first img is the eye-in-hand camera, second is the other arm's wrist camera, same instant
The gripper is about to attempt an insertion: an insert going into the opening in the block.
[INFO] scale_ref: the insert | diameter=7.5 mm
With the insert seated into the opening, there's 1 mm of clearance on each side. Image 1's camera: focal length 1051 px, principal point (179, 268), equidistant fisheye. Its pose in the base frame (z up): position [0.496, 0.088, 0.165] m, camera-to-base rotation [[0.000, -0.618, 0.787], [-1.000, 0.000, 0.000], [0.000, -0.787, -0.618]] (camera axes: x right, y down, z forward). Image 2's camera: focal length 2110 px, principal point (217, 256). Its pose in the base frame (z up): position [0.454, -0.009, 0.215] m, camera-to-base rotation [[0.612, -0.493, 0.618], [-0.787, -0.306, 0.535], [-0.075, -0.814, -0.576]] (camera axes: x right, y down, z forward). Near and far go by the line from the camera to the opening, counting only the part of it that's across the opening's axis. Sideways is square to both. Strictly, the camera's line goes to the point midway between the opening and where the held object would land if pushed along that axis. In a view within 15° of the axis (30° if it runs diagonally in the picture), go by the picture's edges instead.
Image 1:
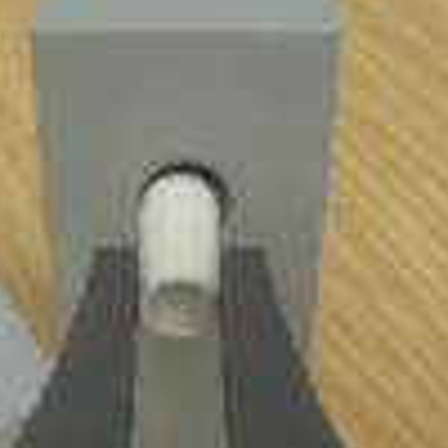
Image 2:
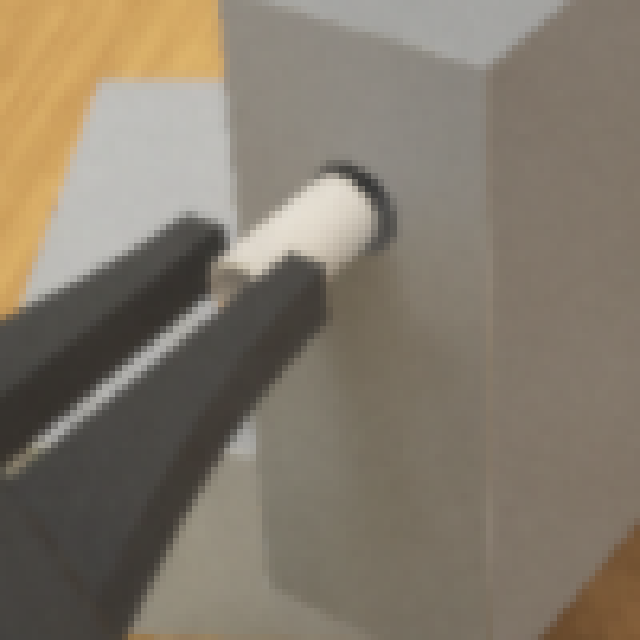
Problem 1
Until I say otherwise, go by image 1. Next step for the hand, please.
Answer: It's lined up and straight, so push it straight in.
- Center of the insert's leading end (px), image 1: (179, 207)
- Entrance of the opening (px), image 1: (185, 201)
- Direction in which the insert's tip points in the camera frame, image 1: [0.00, -0.62, 0.79]
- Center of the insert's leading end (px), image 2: (342, 211)
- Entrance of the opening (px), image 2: (354, 208)
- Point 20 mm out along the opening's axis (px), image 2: (222, 318)
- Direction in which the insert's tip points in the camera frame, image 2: [0.61, -0.49, 0.62]
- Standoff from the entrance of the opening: 0.11 cm
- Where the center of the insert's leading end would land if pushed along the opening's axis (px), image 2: (349, 206)
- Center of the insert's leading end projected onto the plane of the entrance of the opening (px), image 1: (179, 201)

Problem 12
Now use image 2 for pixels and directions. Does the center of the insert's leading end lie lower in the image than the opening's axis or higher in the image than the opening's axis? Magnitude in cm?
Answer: Higher, 0.05 cm
